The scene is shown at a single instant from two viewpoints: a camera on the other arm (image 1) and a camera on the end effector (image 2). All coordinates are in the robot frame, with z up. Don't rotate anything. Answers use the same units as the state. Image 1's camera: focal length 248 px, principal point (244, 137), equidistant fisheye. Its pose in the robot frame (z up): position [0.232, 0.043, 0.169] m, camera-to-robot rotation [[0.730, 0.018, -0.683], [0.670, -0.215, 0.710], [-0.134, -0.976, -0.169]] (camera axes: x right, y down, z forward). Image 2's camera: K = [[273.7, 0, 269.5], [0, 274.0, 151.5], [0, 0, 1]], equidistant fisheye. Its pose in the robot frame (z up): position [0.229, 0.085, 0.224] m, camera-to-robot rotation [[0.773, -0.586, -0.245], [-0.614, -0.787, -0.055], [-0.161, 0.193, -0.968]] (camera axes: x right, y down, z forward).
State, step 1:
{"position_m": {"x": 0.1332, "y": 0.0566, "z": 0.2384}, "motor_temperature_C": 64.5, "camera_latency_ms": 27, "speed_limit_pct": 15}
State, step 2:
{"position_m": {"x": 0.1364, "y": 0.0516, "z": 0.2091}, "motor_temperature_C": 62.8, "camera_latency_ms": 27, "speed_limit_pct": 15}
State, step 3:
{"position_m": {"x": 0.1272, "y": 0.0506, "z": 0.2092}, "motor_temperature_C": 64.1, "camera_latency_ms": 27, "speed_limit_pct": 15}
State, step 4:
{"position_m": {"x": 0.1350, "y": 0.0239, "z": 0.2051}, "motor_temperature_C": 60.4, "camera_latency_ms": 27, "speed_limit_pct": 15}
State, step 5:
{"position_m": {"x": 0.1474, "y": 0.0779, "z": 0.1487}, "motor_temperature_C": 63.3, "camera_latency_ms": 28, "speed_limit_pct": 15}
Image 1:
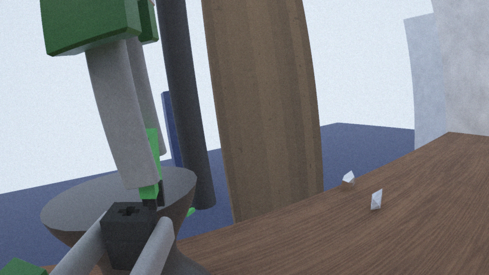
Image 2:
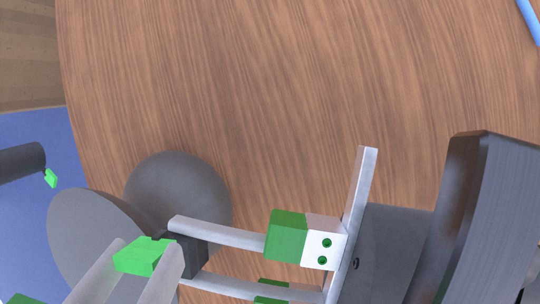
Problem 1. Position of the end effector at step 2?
{"x": 0.1364, "y": 0.0516, "z": 0.2091}

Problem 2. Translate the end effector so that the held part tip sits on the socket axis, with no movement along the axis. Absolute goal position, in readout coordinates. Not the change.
{"x": 0.1402, "y": 0.0693, "z": 0.1500}
